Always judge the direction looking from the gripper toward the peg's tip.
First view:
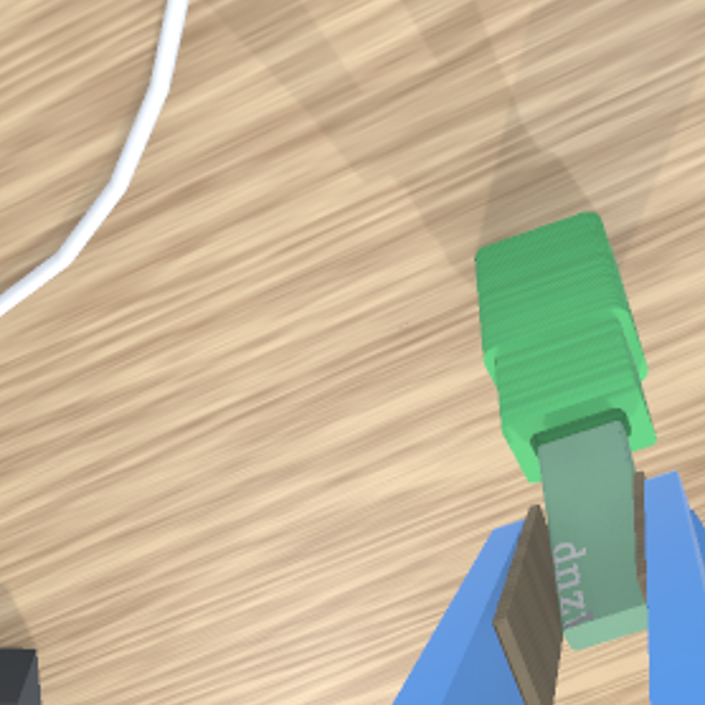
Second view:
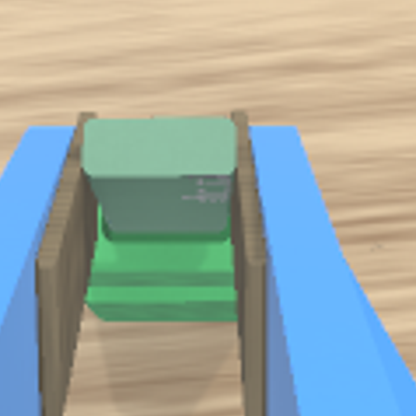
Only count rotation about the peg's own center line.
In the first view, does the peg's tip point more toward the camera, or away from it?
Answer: away
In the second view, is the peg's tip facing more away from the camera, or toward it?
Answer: away
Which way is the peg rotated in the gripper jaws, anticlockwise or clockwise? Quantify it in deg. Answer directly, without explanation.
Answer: 0.0 degrees
